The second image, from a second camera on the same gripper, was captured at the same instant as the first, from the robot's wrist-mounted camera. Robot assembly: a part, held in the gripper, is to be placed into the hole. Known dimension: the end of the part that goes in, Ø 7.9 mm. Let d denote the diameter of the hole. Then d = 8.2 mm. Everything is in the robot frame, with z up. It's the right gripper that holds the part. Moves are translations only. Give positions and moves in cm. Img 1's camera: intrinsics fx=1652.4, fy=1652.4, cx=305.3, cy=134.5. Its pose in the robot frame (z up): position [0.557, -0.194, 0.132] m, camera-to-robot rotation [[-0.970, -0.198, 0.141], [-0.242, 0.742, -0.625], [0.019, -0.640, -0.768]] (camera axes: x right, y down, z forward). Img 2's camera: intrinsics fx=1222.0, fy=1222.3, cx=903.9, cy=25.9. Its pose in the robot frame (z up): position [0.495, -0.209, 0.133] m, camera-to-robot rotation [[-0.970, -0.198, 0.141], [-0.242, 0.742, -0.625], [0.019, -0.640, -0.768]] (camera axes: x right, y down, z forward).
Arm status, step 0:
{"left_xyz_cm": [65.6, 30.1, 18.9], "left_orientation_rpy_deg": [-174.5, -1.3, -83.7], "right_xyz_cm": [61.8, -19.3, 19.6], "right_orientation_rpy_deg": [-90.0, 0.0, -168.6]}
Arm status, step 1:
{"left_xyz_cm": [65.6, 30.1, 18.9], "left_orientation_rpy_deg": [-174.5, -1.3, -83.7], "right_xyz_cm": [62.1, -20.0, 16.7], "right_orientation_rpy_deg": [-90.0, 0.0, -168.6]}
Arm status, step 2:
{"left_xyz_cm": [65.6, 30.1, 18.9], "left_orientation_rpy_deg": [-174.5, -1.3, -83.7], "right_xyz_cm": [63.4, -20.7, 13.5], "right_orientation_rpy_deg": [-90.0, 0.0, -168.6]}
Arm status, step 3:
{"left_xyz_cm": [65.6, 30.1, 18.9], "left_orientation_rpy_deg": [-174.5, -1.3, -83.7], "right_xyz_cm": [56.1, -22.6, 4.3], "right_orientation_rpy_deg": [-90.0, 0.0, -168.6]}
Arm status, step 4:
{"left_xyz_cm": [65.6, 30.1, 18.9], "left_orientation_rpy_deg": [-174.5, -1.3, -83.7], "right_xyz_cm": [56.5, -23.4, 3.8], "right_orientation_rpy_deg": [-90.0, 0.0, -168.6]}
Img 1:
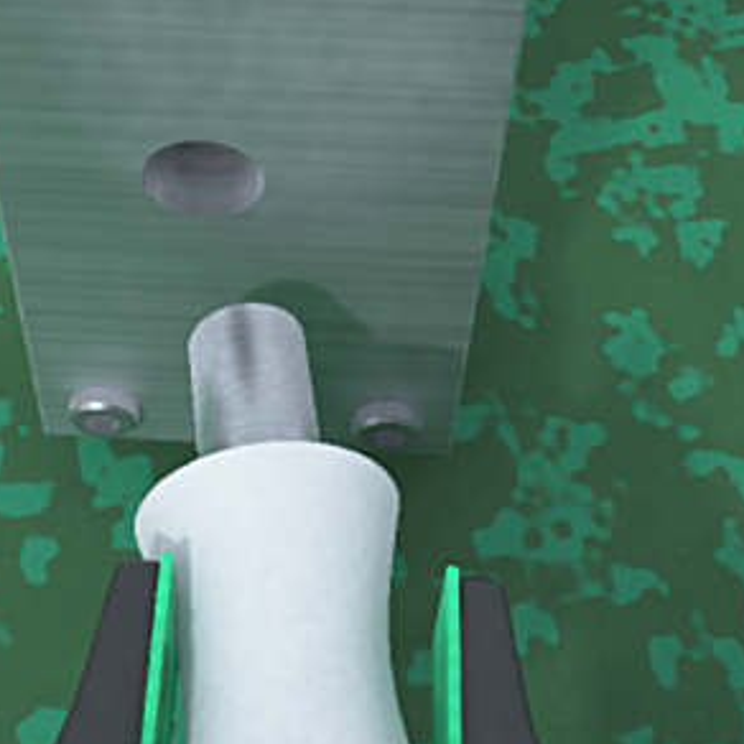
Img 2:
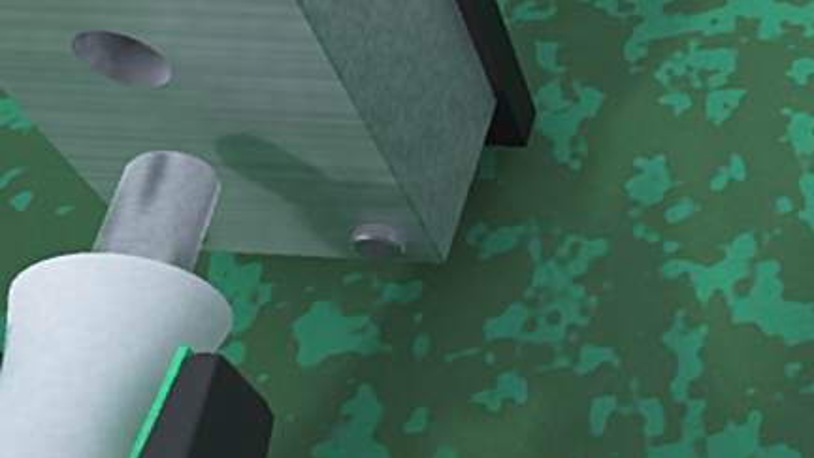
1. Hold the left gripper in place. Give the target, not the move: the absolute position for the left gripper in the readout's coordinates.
[65.6, 30.1, 18.9]
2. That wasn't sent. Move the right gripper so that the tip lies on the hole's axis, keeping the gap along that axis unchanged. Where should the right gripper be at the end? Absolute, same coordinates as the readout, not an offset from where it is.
[56.8, -23.3, 4.7]
